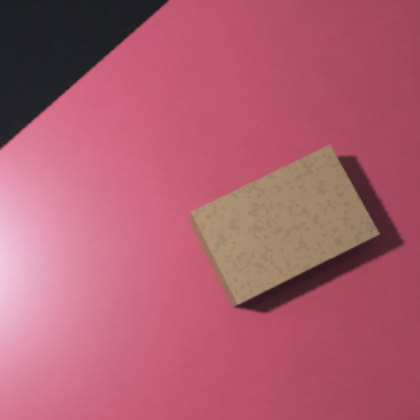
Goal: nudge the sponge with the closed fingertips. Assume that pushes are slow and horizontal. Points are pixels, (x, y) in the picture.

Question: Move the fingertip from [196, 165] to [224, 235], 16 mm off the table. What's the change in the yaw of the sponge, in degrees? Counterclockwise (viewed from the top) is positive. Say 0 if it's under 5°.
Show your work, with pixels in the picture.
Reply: In the picture, it goes mostly down.
The center of mass is at [280, 226].
The push's line passes left of the center of mass.
Pushing down, left of the center of mass, turns it counterclockwise.
Answer: 23
